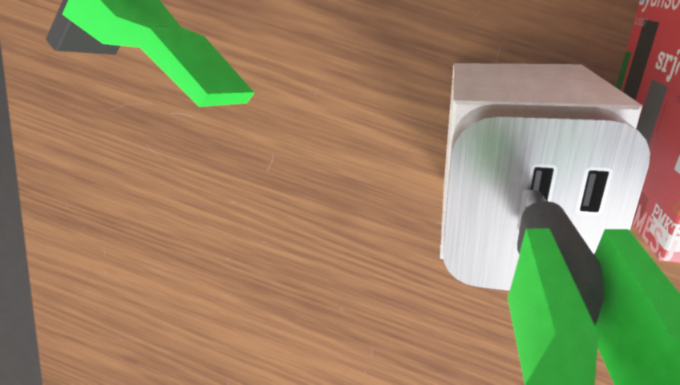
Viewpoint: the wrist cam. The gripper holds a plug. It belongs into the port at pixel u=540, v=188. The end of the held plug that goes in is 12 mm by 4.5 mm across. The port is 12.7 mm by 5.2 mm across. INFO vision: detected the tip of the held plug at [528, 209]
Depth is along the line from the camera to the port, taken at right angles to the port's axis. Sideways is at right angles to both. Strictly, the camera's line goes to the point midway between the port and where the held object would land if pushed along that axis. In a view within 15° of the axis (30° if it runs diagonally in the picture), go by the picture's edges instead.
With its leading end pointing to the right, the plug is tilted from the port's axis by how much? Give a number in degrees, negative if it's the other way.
-5
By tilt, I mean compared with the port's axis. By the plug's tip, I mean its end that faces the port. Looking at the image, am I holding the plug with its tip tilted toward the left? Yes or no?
Yes
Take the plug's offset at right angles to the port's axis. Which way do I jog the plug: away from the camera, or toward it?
toward
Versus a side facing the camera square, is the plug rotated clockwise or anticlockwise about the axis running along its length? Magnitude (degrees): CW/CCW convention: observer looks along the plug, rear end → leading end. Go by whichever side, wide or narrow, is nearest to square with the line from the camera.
Clockwise, 31°
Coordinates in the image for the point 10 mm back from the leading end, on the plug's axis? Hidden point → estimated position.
[537, 226]
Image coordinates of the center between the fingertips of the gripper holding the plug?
[563, 266]
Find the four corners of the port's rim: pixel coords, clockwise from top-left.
[534, 166], [554, 167], [546, 209], [526, 207]
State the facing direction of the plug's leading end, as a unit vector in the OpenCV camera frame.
[0.14, -0.43, 0.89]
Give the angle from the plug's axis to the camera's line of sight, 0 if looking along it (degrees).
31°
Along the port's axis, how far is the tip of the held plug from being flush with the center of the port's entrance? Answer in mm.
1.9 mm
